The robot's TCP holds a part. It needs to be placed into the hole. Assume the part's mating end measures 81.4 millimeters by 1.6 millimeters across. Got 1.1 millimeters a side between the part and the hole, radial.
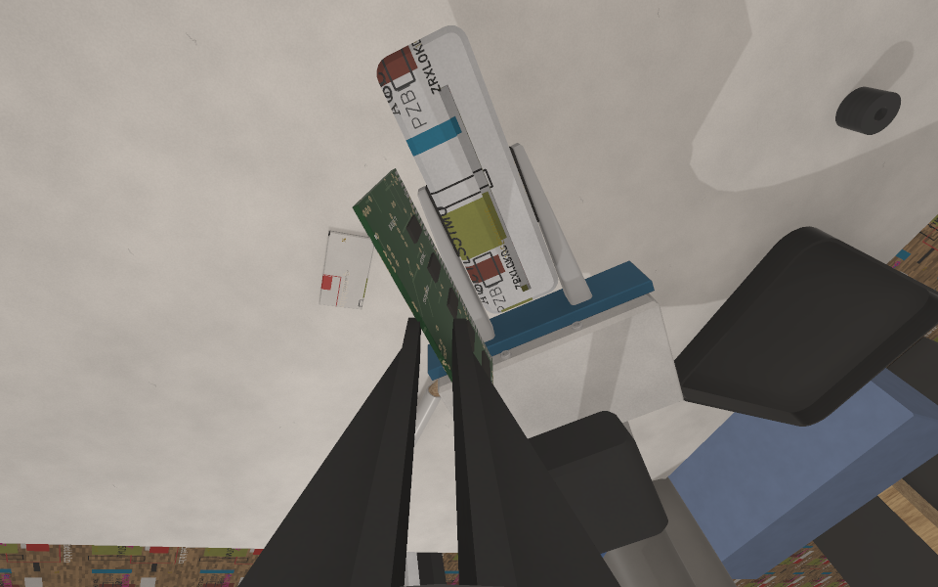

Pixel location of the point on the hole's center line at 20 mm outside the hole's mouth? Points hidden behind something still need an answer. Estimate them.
(494, 209)

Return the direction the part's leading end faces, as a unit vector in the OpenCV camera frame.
[0.03, -0.44, 0.90]

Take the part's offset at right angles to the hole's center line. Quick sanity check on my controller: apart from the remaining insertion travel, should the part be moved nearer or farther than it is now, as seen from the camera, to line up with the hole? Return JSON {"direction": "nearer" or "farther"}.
{"direction": "nearer"}

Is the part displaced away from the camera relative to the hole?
Yes

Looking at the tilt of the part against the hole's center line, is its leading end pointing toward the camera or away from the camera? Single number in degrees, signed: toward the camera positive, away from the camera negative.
1

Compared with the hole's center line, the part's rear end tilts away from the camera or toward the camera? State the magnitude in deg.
away, 1°

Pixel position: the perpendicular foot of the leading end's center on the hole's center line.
(494, 208)

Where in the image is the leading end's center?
(446, 273)

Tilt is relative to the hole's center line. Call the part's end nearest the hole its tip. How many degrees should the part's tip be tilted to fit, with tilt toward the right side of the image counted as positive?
-5°

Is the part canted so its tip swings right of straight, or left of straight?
Right

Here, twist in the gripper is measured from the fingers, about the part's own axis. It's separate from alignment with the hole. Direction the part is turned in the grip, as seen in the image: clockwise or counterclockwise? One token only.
counterclockwise

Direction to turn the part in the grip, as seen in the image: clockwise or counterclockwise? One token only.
clockwise

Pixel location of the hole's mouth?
(489, 198)

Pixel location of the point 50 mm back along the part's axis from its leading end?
(433, 345)

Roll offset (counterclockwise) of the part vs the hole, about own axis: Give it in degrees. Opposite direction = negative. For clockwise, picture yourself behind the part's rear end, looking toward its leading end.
1

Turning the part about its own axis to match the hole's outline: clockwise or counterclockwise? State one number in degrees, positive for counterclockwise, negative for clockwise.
-1

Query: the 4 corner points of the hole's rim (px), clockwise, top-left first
(437, 89), (447, 84), (531, 288), (522, 292)

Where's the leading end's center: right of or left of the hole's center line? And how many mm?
left, 21.3 mm

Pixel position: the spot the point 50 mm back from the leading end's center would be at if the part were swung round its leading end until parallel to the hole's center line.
(449, 339)

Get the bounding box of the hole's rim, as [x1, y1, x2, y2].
[437, 84, 531, 292]

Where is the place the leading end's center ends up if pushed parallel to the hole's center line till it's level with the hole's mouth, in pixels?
(446, 258)

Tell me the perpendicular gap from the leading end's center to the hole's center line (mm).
29.0 mm
